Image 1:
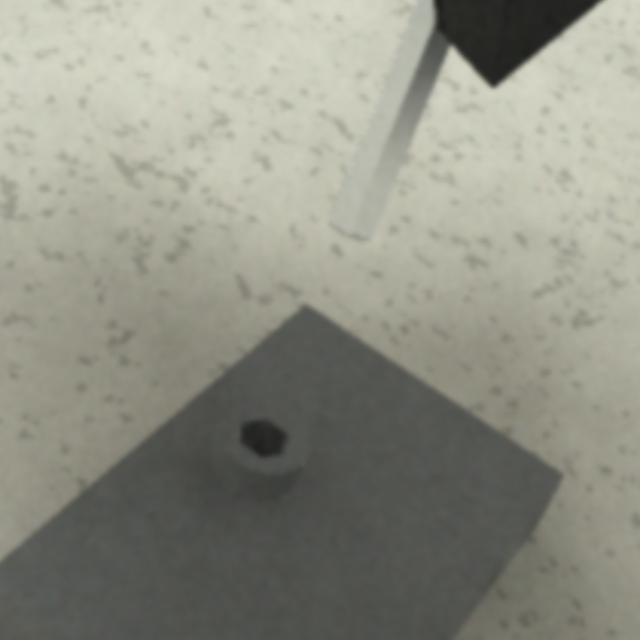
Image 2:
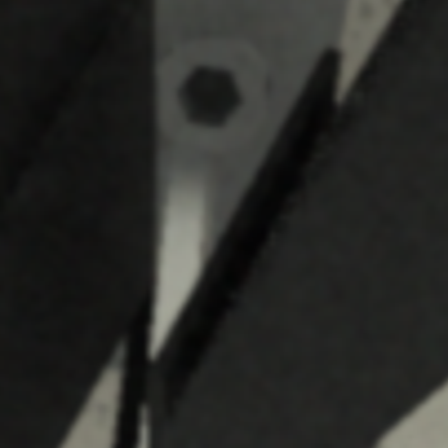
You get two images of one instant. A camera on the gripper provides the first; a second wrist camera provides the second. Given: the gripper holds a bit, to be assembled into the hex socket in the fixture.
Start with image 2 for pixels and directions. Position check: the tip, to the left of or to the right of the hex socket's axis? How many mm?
0 mm

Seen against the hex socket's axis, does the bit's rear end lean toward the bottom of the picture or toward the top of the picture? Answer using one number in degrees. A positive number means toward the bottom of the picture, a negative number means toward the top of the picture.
13.9

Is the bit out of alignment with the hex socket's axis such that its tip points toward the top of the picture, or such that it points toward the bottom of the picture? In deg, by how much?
Up, 13.9°

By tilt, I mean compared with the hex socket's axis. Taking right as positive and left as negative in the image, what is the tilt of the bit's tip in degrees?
-2.2°

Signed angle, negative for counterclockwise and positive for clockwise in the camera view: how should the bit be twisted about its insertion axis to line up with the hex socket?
-9.8°

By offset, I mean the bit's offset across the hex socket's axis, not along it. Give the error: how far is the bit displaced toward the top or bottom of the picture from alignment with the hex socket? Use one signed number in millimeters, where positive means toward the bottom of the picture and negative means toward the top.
+1 mm

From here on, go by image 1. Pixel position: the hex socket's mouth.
(264, 438)

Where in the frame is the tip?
(350, 228)

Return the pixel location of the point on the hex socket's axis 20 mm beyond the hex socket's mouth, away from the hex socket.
(322, 292)

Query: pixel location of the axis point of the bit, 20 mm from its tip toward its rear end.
(427, 38)

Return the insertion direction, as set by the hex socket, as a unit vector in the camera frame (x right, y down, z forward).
[-0.33, 0.81, 0.49]

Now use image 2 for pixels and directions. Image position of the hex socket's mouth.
(209, 96)

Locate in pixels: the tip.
(182, 170)

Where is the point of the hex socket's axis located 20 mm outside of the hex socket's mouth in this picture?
(190, 140)

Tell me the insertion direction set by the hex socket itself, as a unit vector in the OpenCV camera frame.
[0.12, -0.37, 0.92]

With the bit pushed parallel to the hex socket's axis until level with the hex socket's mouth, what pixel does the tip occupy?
(208, 107)

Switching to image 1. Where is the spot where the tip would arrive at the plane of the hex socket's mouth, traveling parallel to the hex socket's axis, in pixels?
(267, 433)
